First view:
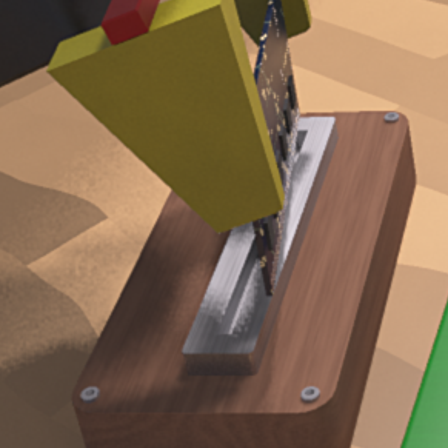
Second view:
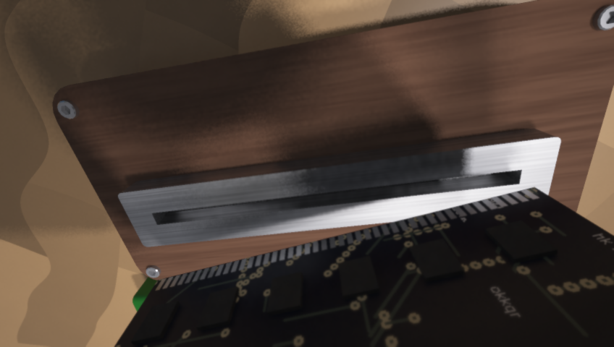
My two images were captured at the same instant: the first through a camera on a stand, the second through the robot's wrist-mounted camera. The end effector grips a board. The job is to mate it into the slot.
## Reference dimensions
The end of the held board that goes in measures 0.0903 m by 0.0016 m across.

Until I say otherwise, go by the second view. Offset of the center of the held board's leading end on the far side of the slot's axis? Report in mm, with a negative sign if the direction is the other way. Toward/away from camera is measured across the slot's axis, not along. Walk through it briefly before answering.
The second view: leading end at [329, 239], slot at [323, 199]
The first view: leading end at [285, 196], slot at [266, 222]
Let g be the gap along the axis, d the offset away from the second view's camera, and s the offset to the right in the second view
s ≈ 1.0 mm
In the second view it looks 9.4 mm out along the axis: 0.51 g + 0.86 d - 0.01 s = 9.4
In the first view it looks 5.6 mm out along the axis: 0.83 g - 0.24 d + 0.5 s = 5.6
Solving: g = 7.9 mm, d = 6.2 mm
Answer: 6.2
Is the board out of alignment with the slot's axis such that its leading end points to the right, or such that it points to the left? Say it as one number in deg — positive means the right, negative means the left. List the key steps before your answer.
Leading end at [329, 239]
20 mm back along its center line: [337, 315]
If it were straight, that would be at [332, 316]
The difference has a component of 4.8 px to the right
At about 5.96 px/mm, that's 4.8 / 5.96 = 0.8 mm
Its back end leans asin(0.8 / 20) = 2° that way, so its leading end points to the left
Answer: -2
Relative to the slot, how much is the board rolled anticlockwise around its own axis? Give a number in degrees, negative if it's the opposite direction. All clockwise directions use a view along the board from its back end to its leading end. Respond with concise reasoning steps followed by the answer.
Across its leading end, its midline runs from [167, 279] to [522, 192]
Matched to the slot, that would run from [156, 261] to [520, 216]
So it's rolled about 8° anticlockwise
Answer: 8
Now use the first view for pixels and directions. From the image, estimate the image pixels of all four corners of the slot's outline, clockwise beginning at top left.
[295, 130], [308, 130], [231, 333], [216, 334]
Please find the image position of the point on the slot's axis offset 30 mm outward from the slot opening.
[247, 128]
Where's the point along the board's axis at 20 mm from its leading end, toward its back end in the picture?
[273, 132]
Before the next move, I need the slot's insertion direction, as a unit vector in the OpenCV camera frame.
[0.10, 0.88, 0.47]
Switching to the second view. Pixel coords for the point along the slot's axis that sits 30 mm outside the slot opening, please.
[325, 299]
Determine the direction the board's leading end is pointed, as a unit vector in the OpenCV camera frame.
[0.01, -0.42, 0.91]
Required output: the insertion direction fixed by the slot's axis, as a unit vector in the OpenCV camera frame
[0.05, -0.42, 0.90]
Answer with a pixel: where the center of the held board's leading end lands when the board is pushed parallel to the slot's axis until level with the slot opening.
[328, 220]
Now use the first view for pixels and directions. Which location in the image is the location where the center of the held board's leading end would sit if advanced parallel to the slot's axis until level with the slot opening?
[289, 221]
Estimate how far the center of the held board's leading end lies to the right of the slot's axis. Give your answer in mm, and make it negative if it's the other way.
6.1
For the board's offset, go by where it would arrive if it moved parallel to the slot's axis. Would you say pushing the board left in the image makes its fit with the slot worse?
No
